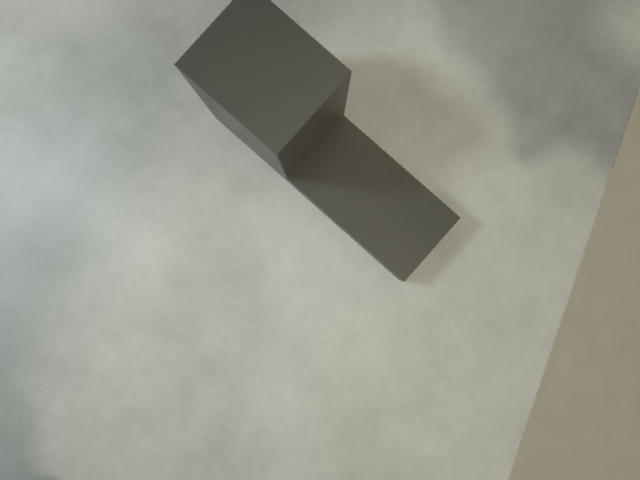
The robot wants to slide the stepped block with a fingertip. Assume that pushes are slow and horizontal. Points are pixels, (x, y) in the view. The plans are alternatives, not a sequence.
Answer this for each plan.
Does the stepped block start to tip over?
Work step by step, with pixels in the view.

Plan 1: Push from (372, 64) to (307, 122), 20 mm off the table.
Center of mass: (298, 124)
The push is 20 mm up, and the edge of the base is 27 mm past the center of mass.
Tipping takes table friction over about 1.4, and most tables have less.
Answer: No.

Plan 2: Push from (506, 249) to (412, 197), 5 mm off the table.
Center of mass: (298, 124)
The push is 5 mm up, and the edge of the base is 55 mm past the center of mass.
Tipping takes table friction over about 11.0, and most tables have less.
Answer: No.

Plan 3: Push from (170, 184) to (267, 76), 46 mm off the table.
Center of mass: (298, 124)
The push is 46 mm up, and the edge of the base is 29 mm past the center of mass.
Tipping takes table friction over about 0.6, and most tables have less.
Answer: No.

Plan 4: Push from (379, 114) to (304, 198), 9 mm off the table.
Center of mass: (298, 124)
The push is 9 mm up, and the edge of the base is 31 mm past the center of mass.
Tipping takes table friction over about 3.4, and most tables have less.
Answer: No.
